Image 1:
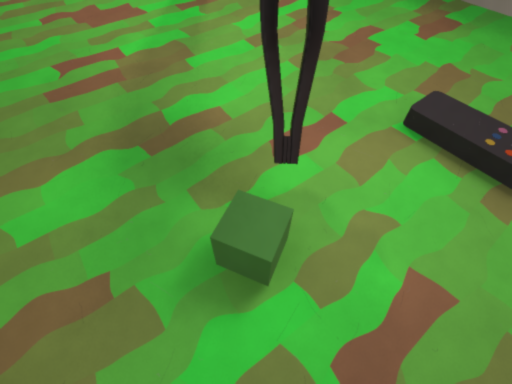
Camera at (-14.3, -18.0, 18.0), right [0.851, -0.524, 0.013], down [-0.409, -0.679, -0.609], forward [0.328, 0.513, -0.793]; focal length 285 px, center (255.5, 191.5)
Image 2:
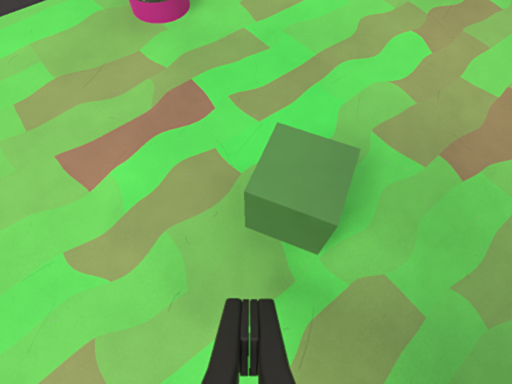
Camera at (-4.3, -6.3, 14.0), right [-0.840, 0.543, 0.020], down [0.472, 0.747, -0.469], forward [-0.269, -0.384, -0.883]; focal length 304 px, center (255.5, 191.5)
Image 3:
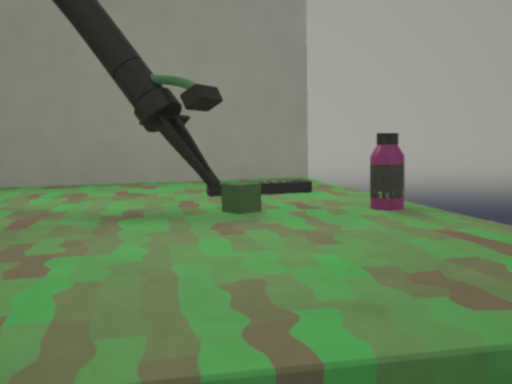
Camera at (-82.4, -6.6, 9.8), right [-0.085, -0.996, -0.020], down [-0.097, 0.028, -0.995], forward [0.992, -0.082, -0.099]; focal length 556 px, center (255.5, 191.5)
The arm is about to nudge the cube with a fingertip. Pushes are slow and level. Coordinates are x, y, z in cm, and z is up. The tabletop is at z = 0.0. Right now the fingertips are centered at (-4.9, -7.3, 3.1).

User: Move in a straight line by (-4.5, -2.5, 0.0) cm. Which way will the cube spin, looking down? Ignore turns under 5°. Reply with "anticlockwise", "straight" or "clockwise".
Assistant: anticlockwise

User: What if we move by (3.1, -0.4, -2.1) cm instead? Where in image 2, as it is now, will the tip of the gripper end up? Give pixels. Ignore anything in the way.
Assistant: (174, 360)

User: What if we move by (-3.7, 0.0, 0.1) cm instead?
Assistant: (334, 256)

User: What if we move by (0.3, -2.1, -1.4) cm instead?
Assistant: (215, 275)

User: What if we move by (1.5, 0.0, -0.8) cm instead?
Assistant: (211, 343)

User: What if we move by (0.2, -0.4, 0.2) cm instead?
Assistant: (239, 307)
